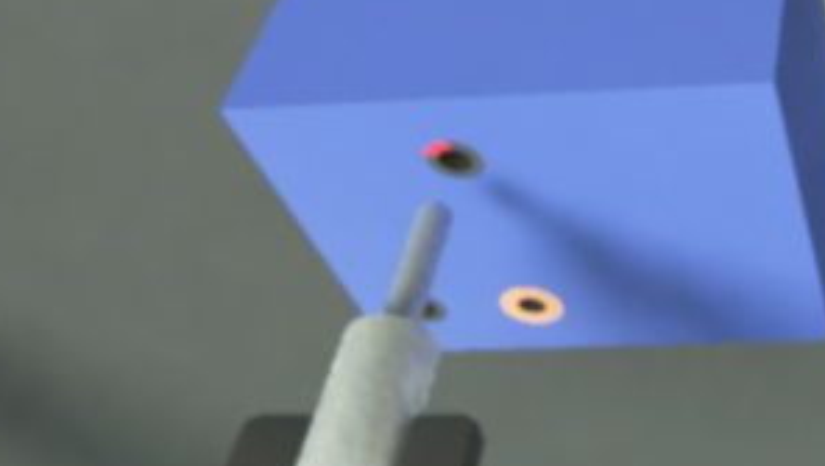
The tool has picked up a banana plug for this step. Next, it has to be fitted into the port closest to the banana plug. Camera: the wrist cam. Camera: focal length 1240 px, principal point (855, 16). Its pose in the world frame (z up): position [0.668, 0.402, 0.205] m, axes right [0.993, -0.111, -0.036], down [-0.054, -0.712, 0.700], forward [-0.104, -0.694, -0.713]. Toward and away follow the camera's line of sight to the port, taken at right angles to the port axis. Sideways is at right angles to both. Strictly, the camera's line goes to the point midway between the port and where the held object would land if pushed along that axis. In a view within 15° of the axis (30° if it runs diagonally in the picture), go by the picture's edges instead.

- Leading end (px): (437, 209)
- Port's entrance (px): (454, 160)
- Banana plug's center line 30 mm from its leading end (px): (359, 446)
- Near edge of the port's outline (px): (458, 150)
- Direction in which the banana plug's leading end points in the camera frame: [0.00, -0.66, 0.75]
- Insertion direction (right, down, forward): [0.04, -0.70, 0.71]
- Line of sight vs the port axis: 54°
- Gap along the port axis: 0.8 cm
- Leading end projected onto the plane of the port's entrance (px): (455, 157)
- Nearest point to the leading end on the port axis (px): (437, 212)
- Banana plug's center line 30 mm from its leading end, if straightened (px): (353, 455)
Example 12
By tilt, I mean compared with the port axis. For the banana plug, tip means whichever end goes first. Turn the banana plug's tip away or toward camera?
toward
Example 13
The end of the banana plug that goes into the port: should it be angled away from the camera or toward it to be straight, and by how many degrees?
Toward the camera, 4°
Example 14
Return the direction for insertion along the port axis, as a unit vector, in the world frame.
[0.00, 0.00, -1.00]
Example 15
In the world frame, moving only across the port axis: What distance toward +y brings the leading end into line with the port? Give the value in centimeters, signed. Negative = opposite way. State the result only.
0.0
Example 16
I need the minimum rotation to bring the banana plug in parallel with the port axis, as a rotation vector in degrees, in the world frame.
[3, -2, 0]
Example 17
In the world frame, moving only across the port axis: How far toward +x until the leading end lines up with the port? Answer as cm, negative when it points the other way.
0.0
